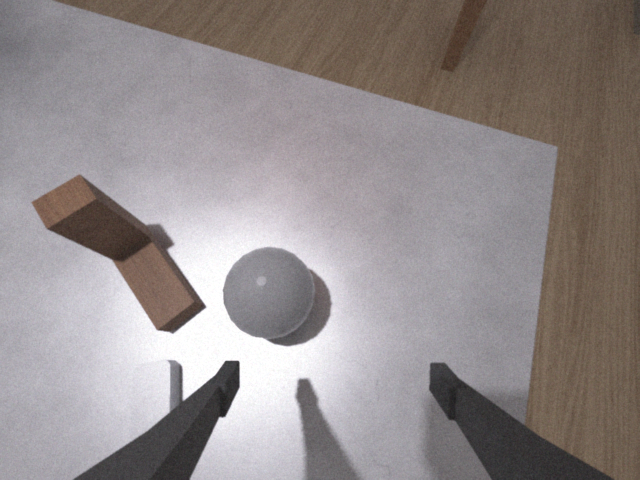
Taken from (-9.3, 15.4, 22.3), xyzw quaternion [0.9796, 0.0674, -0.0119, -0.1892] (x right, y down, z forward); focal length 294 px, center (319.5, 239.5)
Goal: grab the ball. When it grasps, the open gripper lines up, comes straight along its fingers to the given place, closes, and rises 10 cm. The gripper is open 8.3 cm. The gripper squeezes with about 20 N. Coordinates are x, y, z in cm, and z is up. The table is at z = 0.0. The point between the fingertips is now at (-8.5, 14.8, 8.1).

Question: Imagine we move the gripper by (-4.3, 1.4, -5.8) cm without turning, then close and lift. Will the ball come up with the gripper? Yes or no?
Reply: No

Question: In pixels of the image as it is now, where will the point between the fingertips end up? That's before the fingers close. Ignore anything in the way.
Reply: (266, 336)

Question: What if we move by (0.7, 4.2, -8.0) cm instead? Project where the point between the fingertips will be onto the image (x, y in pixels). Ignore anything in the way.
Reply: (345, 309)

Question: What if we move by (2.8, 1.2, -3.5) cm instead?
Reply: (384, 355)

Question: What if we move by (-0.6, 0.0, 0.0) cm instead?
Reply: (321, 373)

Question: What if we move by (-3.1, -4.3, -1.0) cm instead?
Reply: (248, 474)

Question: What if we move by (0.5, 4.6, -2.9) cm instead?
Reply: (349, 289)

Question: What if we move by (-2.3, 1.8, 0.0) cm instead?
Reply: (289, 325)

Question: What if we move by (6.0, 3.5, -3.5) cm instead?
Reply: (440, 322)
